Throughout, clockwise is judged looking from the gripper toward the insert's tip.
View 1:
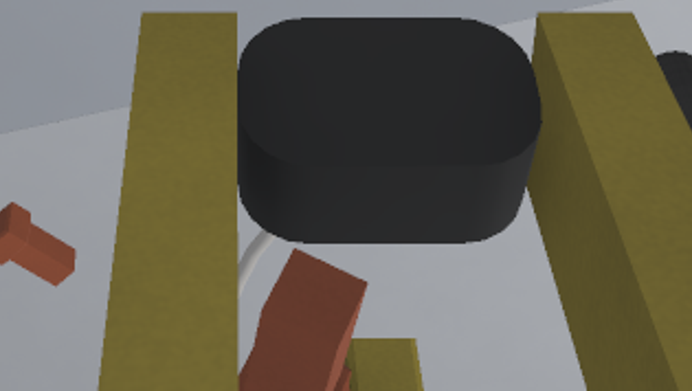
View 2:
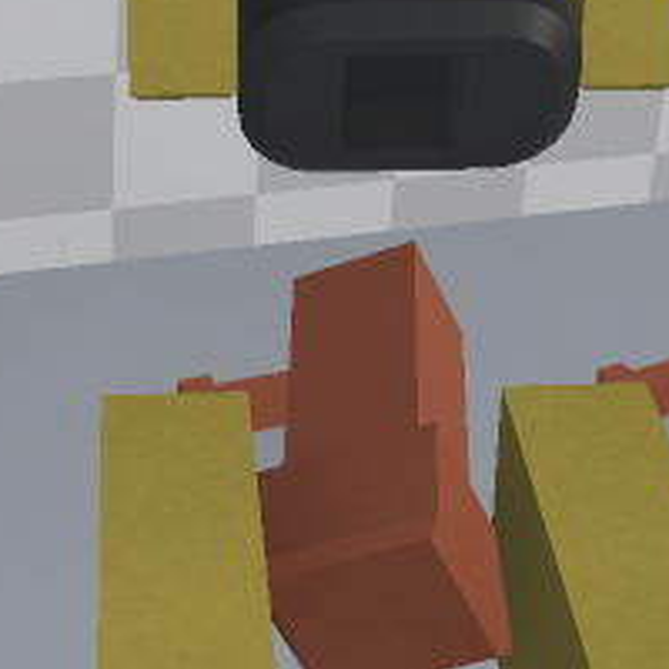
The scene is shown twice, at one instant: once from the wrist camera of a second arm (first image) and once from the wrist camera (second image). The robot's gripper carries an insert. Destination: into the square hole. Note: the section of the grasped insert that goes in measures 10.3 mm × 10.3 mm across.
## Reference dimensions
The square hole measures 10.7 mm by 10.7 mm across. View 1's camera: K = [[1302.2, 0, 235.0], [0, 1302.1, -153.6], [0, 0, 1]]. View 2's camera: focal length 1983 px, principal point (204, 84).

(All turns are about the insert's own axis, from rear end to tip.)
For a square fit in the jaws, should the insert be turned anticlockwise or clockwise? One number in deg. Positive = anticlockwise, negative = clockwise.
-25.8
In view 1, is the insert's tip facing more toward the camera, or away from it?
toward
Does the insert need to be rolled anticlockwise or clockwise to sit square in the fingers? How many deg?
clockwise, 25.8°
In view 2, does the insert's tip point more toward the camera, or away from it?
away
